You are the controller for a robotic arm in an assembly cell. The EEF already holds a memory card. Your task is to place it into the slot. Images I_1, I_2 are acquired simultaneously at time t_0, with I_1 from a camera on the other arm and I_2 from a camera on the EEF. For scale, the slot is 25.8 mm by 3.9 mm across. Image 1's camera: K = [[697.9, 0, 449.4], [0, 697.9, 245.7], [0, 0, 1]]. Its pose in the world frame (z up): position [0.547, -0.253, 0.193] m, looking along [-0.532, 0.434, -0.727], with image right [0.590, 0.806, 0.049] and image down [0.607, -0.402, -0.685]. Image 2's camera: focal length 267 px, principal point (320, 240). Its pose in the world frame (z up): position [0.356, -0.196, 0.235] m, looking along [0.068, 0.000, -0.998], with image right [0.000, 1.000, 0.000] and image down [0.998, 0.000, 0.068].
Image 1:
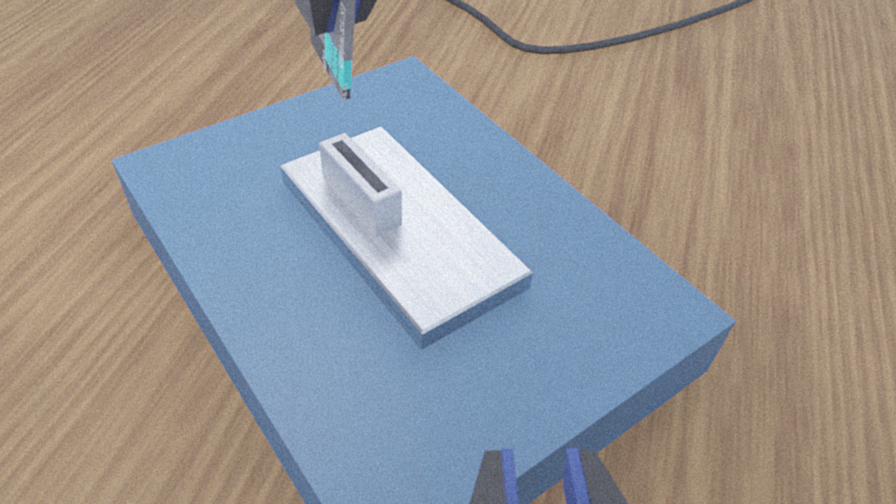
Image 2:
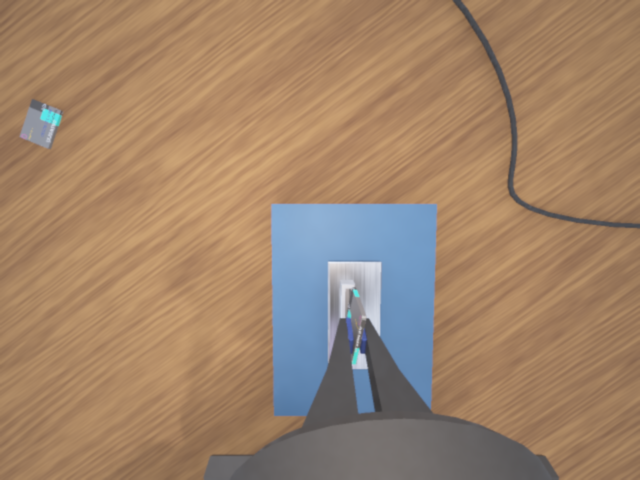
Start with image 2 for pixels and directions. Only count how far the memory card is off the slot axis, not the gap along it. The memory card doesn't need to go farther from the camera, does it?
Yes, it does.
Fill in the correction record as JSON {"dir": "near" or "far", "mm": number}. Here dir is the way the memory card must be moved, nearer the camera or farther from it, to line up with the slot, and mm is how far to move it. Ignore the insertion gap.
{"dir": "far", "mm": 9}
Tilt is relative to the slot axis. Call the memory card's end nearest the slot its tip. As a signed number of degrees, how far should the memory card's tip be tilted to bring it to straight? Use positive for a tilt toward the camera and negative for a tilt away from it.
-9°
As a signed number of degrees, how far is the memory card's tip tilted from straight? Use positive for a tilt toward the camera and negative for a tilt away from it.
+9°
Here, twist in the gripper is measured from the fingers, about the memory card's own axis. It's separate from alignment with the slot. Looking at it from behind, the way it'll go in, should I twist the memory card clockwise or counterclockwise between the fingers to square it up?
counterclockwise
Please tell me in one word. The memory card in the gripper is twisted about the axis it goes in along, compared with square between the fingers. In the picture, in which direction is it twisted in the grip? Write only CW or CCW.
CW
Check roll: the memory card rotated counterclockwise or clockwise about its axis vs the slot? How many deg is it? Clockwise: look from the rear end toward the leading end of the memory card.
Clockwise, 9°
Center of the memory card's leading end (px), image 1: (329, 70)
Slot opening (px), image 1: (359, 165)
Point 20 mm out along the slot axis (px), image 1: (355, 107)
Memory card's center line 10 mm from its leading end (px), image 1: (330, 38)
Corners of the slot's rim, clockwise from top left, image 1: (330, 143), (342, 139), (389, 188), (377, 193)
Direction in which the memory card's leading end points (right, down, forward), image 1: [-0.15, 0.59, 0.79]
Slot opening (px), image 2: (348, 307)
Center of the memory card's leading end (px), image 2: (349, 307)
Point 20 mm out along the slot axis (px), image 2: (351, 318)
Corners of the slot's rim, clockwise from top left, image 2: (345, 288), (351, 288), (350, 326), (345, 326)
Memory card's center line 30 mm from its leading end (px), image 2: (358, 338)
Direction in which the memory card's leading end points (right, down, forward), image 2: [-0.02, -0.22, 0.98]
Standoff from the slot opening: 27 mm
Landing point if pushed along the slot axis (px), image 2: (345, 293)
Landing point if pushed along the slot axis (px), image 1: (336, 150)
